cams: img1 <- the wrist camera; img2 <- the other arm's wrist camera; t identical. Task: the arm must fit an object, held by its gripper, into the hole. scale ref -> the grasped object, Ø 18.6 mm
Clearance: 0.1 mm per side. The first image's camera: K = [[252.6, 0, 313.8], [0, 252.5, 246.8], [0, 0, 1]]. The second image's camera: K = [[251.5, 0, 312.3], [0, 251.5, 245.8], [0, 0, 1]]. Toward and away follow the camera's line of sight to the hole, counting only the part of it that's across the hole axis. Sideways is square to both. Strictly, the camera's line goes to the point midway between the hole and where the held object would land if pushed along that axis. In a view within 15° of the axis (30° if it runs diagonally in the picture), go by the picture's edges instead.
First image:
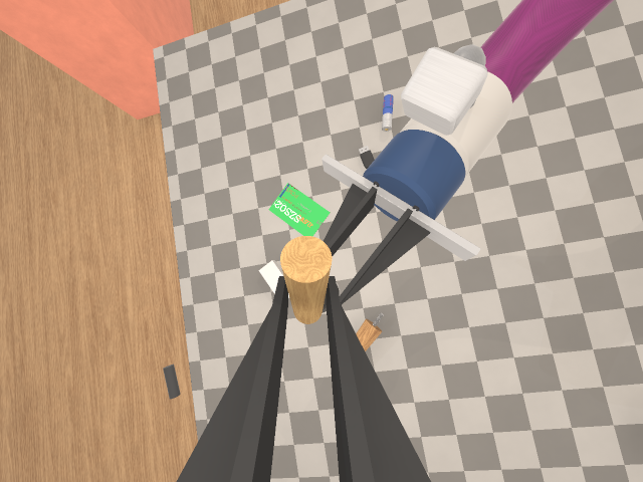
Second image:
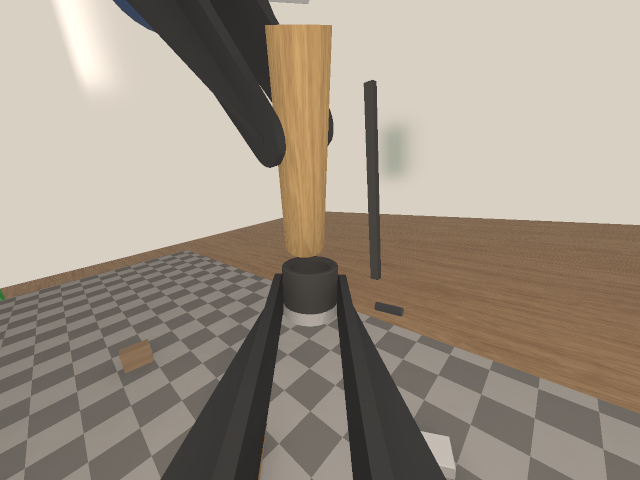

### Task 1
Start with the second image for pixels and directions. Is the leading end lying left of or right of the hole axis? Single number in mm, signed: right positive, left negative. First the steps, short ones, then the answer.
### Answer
Leading end at x=304, y=244, hole at x=309, y=264
Gap along the axis ≈ 6.8 mm
Pushed straight in, it lands at x=305, y=257
Its miss has a component of 4.8 px left
Scale that way ≈ 2.1 px/mm
Offset = 4.8 / 2.1 = 2.3 mm
Answer: -2.3
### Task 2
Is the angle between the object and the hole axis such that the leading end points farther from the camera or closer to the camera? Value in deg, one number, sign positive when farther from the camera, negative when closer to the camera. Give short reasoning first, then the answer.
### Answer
If it were straight, the object would be seen about 74° from end-on
It's seen about 50° from end-on
Its back end leans 74 - 50 = 24° closer to the camera, so its leading end points farther from the camera
Answer: +24
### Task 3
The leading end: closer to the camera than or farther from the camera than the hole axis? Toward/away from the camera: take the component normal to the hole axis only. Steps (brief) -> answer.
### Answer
The second image: leading end at x=304, y=244, hole at x=309, y=264
The first image: leading end at x=307, y=309, hole at x=316, y=294
Let g be the gap along the axis, d the offset away from the second image's camera, and s the offset to the right in the second image
s ≈ -2.3 mm
In the second image it looks 9.7 mm out along the axis: 0.94 g + 0.35 d = 9.7
In the first image it looks 7.3 mm out along the axis: 0.25 g + 0.74 d + 0.62 s = 7.3
Solving: g = 6.8 mm, d = 9.5 mm
Answer: farther
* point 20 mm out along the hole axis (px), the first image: x=307, y=296
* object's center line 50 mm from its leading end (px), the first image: x=307, y=284
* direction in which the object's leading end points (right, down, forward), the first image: [-0.01, 0.45, 0.89]
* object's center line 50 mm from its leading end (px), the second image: x=301, y=137
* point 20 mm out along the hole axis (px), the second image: x=309, y=221
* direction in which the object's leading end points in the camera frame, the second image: [0.00, 0.76, 0.65]
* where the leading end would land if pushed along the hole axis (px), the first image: x=310, y=308
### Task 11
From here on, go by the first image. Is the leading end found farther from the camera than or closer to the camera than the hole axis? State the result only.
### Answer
farther
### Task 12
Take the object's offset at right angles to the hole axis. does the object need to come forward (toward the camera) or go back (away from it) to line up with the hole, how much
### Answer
forward, 6.4 mm
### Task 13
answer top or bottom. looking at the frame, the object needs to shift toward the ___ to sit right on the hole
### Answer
top
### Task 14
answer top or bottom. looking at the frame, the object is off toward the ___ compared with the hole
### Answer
bottom
